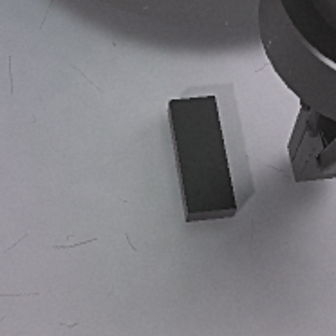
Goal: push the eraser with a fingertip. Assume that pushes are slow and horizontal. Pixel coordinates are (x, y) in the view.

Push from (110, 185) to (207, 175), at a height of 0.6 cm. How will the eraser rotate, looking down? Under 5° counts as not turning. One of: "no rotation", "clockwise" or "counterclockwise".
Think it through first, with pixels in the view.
In the view, it goes mostly right.
The center of mass is at (200, 157).
The push's line passes below the center of mass.
Pushing right, below the center of mass, turns it counterclockwise.
Answer: counterclockwise
